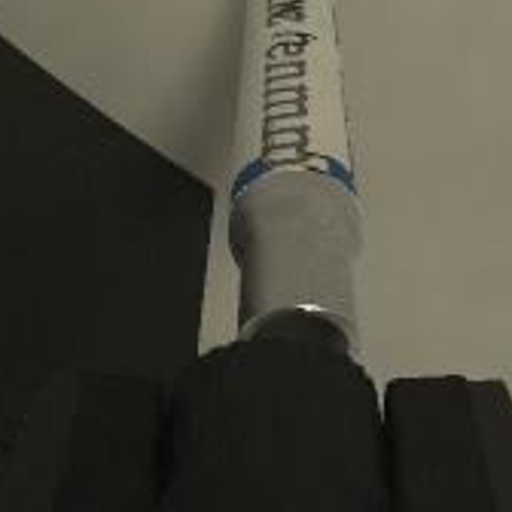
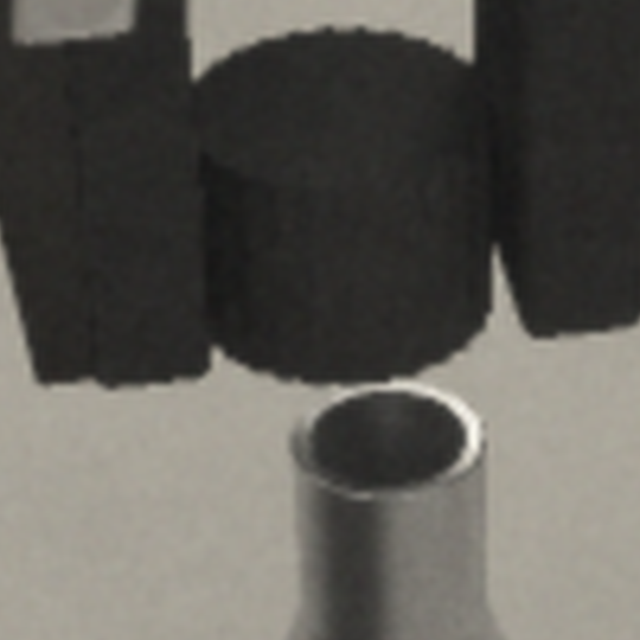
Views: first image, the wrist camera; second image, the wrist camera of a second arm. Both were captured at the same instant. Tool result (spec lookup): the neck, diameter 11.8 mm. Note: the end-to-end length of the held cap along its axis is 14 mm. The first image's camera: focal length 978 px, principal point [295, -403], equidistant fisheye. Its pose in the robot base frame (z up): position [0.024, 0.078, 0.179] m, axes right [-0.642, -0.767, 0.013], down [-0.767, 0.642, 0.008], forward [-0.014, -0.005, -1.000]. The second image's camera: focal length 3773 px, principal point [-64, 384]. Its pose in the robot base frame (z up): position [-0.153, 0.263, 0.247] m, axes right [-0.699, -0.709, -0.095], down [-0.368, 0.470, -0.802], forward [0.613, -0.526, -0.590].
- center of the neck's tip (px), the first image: [298, 348]
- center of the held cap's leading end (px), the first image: [273, 404]
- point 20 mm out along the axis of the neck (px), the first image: [301, 501]
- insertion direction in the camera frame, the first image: [-0.01, -0.01, 1.00]
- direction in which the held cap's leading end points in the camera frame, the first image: [-0.03, 0.01, 1.00]
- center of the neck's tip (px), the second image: [388, 437]
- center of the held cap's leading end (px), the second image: [341, 300]
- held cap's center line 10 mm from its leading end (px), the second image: [338, 158]
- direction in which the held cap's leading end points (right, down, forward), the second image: [0.08, 0.82, 0.57]
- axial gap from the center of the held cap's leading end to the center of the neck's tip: 9.5 mm
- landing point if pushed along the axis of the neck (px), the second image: [346, 426]
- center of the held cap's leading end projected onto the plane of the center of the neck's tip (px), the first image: [273, 337]

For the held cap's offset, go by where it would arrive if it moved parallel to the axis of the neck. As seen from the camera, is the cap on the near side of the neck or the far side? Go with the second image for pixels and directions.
far

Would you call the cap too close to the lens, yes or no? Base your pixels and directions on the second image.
No

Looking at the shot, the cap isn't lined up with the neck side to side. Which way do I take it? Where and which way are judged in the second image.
Right

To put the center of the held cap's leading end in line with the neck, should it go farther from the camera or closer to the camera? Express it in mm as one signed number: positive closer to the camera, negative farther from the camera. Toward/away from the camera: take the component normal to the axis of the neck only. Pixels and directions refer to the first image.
-1.6

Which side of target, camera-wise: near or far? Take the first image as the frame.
Near.
